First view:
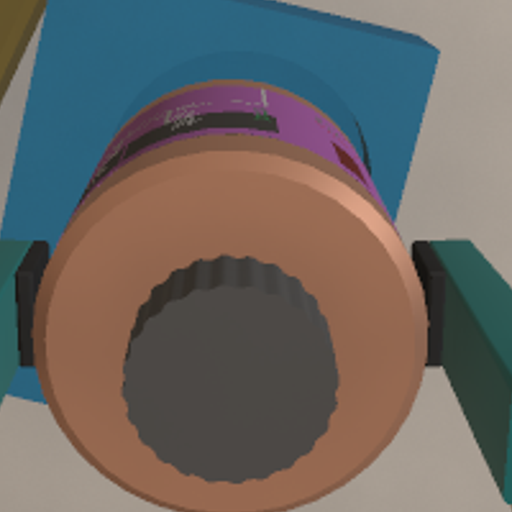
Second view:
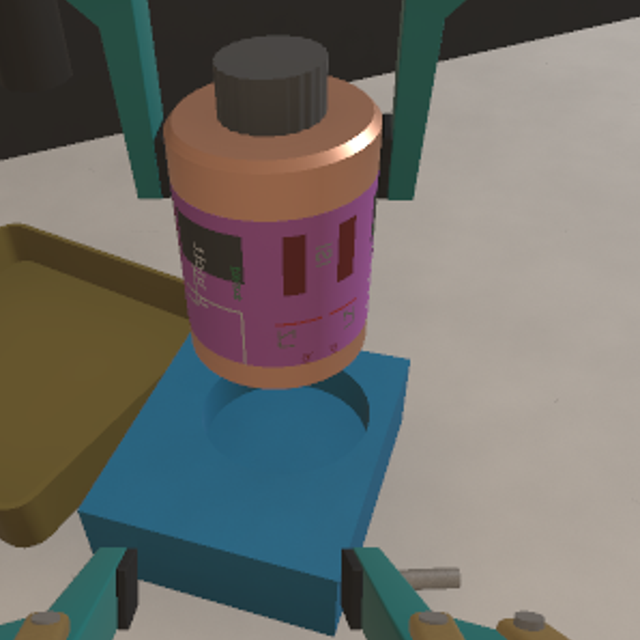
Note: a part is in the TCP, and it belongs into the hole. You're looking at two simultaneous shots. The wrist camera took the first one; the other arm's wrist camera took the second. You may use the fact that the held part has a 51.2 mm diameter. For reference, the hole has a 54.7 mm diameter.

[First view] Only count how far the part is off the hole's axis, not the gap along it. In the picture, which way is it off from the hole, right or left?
left

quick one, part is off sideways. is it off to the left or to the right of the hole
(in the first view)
to the left

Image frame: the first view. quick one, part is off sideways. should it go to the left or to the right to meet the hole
to the right
